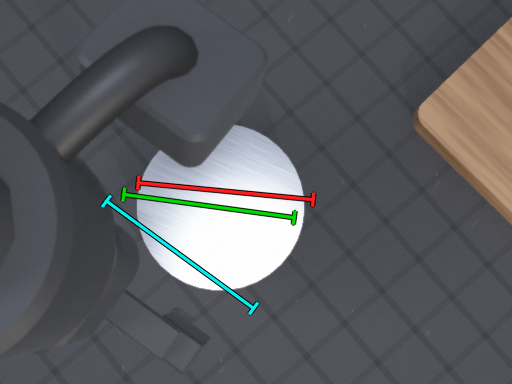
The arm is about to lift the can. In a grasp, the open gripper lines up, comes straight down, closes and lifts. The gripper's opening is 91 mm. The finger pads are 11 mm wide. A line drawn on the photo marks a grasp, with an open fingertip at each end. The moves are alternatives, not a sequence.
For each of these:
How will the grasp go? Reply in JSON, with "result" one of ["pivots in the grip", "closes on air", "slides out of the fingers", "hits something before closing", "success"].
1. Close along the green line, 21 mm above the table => {"result": "hits something before closing"}
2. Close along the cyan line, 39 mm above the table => {"result": "closes on air"}
